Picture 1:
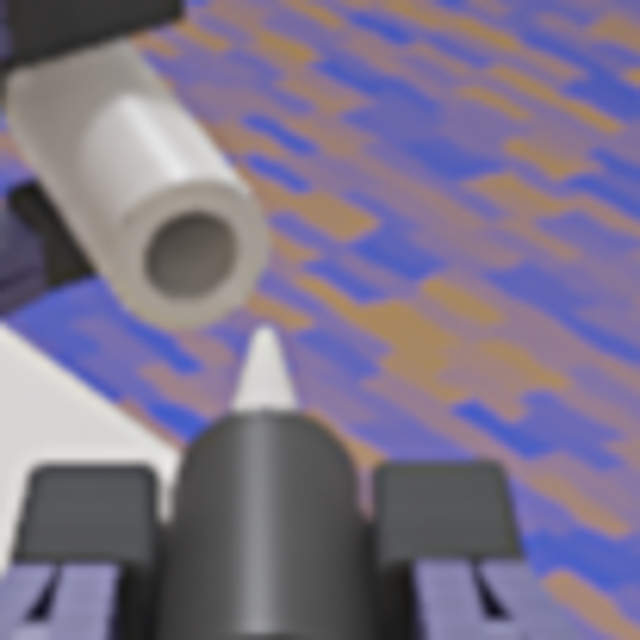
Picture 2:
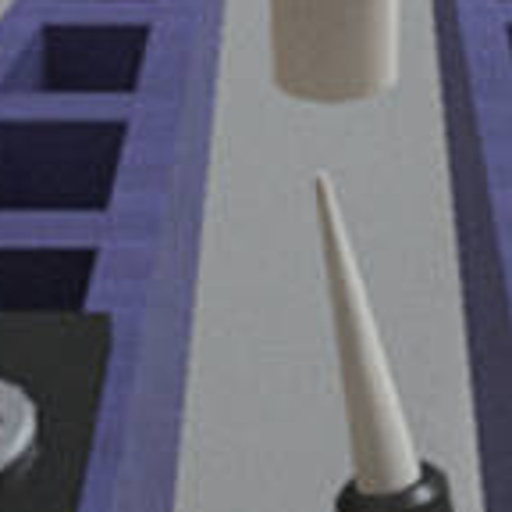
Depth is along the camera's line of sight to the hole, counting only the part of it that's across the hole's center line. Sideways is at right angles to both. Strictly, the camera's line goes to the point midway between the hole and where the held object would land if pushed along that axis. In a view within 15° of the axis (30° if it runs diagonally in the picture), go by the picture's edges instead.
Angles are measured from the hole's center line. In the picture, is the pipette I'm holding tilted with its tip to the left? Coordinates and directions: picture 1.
No

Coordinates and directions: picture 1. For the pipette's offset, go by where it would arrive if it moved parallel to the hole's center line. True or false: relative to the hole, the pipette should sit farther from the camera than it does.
False

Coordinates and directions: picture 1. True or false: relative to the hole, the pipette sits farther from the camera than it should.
True

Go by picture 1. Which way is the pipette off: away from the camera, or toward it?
away

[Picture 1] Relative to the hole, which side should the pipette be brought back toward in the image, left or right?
Left

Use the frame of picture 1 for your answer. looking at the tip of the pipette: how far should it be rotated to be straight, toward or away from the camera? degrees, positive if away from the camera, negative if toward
-18.5°

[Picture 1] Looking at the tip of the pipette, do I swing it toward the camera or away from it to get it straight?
Toward
